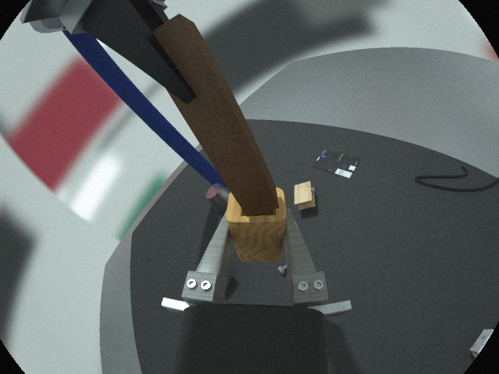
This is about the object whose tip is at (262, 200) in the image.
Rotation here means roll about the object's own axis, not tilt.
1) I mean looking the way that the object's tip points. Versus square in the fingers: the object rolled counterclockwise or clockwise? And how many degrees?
counterclockwise, 3°
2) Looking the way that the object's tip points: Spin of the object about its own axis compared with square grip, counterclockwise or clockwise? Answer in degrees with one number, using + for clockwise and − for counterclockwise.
-3
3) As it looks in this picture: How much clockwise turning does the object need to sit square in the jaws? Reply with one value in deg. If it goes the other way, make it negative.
3
